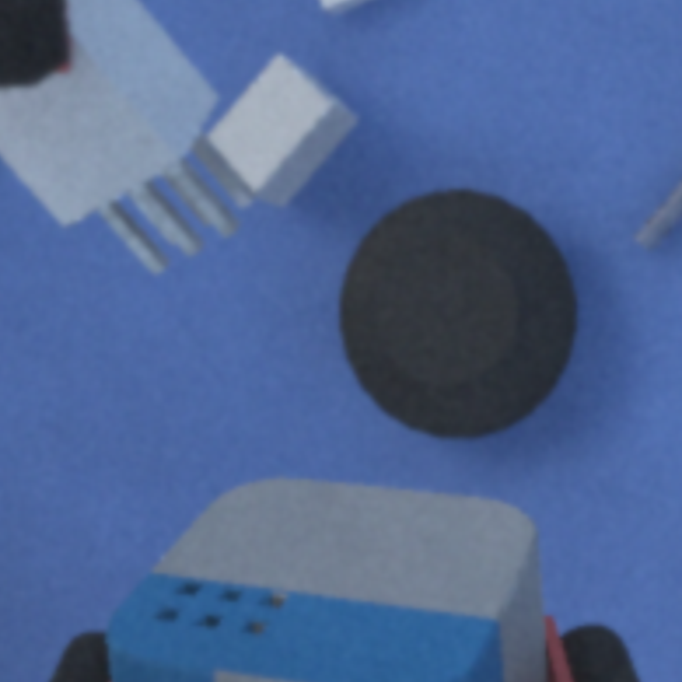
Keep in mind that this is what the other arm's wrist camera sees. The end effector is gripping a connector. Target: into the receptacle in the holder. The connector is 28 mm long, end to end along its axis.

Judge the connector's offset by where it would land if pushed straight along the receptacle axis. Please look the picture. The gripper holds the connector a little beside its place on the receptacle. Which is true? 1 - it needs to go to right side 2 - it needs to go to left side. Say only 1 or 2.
2
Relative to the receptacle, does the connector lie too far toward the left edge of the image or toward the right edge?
It lies too far toward the right edge.
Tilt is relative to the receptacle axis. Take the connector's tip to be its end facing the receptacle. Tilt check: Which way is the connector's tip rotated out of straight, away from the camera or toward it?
The tip is rotated 4° away from the camera.
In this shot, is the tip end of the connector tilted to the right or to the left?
It's tilted to the right.
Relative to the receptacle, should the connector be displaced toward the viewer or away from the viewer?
Away from the viewer
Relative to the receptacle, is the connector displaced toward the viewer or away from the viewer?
Toward the viewer
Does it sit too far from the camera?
No.
